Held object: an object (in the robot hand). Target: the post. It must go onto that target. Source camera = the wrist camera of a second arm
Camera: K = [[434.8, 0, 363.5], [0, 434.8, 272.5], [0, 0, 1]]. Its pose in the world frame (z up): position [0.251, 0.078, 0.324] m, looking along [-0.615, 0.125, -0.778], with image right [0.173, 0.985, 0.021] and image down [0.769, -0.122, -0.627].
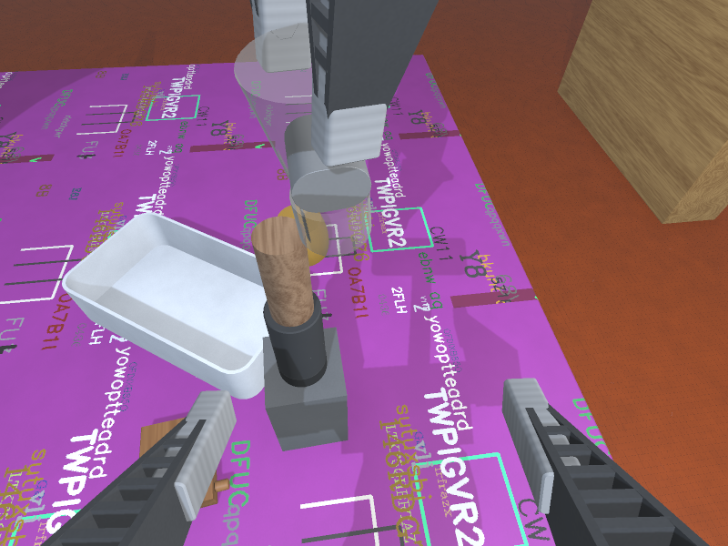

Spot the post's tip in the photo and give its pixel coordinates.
(278, 234)

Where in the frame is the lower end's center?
(335, 227)

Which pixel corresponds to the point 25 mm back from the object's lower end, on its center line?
(326, 175)

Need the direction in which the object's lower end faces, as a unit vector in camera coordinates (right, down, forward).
[0.05, 0.56, 0.82]

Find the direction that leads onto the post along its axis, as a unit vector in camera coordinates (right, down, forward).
[-0.02, 0.63, 0.78]

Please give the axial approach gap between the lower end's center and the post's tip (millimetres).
11 mm

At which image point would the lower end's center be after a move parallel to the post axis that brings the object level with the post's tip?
(336, 249)

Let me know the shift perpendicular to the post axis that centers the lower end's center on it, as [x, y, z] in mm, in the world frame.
[-10.6, -21.0, 0.0]

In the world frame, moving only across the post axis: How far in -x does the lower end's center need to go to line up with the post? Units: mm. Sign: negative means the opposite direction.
11

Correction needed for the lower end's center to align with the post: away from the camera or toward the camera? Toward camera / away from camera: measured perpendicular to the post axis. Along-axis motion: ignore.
Away

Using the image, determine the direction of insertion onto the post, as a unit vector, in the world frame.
[0.00, 0.00, -1.00]

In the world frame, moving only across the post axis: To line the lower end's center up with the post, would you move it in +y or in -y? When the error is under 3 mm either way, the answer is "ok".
-y

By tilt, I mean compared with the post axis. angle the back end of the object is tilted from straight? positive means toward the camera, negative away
+4°

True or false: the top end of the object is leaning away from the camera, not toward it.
False

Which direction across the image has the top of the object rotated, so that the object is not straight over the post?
Left

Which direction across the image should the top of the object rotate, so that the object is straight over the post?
Right

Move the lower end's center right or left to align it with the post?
Left
